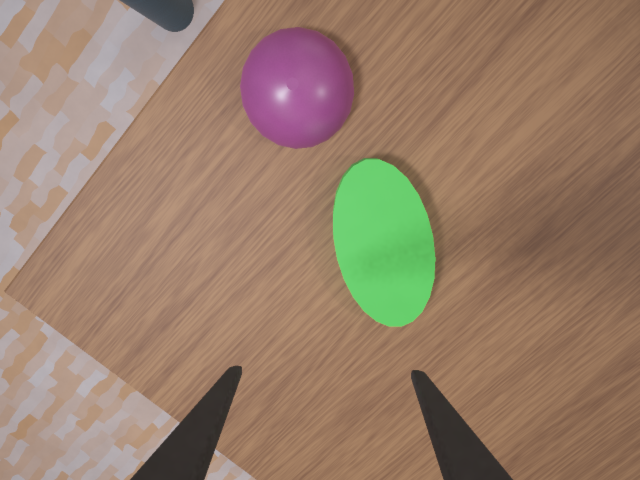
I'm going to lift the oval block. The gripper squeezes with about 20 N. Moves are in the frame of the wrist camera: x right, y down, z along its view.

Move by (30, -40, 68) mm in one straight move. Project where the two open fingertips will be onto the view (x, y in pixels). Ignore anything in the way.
(316, 263) and (436, 265)

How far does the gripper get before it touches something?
All the way

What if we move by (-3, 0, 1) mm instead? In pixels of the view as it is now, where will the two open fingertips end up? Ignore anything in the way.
(234, 369) and (403, 373)

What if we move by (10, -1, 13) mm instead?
(269, 359) and (426, 362)

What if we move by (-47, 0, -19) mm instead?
(105, 387) and (295, 392)

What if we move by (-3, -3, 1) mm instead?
(234, 362) and (402, 366)
